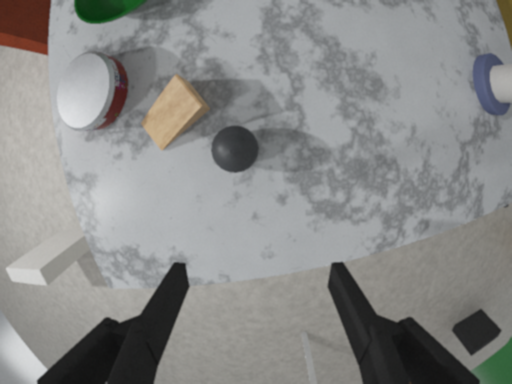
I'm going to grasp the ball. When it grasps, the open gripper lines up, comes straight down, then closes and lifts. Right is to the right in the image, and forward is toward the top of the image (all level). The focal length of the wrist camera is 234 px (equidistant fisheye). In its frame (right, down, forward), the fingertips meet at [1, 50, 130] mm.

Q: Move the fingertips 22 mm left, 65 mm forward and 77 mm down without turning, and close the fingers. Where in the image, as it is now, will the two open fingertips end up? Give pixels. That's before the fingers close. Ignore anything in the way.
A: [181, 152] and [283, 150]

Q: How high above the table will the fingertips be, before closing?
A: 37 mm

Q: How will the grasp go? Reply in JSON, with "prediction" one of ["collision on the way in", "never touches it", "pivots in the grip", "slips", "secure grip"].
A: {"prediction": "slips"}

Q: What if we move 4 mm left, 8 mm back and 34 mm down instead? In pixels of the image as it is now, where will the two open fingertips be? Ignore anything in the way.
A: [195, 258] and [309, 258]

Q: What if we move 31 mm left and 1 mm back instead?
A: [143, 272] and [278, 278]

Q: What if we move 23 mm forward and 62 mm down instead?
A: [205, 206] and [311, 206]

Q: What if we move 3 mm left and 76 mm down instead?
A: [207, 225] and [302, 225]
